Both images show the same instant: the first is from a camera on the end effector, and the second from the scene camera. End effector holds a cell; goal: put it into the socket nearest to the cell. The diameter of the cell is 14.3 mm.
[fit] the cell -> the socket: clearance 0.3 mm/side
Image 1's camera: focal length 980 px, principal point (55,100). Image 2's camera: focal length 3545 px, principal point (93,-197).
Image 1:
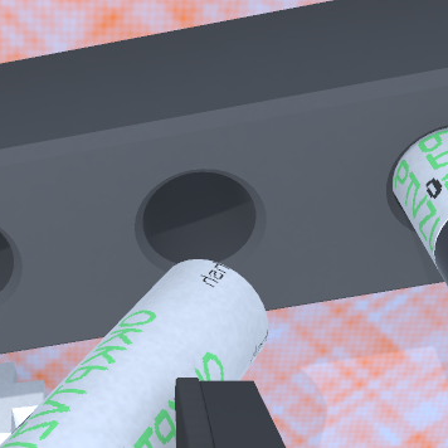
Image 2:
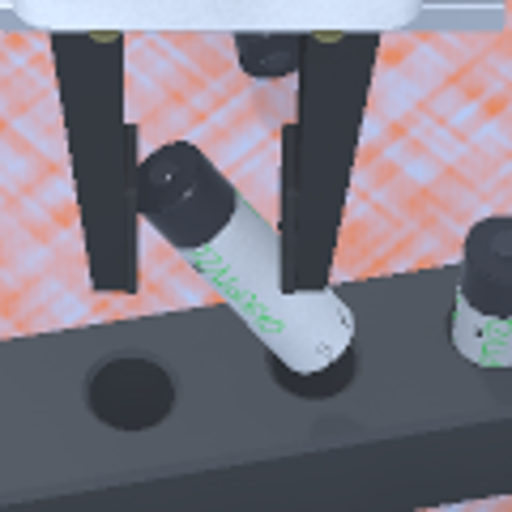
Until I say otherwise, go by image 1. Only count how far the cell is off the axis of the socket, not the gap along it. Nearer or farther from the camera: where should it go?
nearer
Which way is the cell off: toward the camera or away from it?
Away from the camera, 3.8 mm.
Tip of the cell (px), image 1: (213,311)
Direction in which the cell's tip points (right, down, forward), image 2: [0.54, 0.62, 0.57]
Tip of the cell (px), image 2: (318,337)
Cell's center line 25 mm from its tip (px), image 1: (112,432)
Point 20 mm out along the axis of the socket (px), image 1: (224,326)
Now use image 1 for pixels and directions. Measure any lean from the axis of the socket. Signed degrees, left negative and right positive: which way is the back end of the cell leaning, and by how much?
-30°
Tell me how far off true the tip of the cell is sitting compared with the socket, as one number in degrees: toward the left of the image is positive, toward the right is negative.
-30°
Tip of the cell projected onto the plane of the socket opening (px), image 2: (315,377)
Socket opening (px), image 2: (314,358)
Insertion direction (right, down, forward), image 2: [0.01, 0.67, 0.74]
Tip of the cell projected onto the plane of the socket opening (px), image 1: (199,249)
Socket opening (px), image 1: (200,225)
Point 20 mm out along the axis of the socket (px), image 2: (319,294)
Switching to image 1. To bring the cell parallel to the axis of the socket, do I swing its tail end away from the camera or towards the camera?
Away
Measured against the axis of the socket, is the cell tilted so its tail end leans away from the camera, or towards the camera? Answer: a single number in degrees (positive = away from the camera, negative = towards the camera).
-14
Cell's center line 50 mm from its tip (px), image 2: (164,176)
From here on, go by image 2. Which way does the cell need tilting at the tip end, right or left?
Left
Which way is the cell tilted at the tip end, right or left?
Right
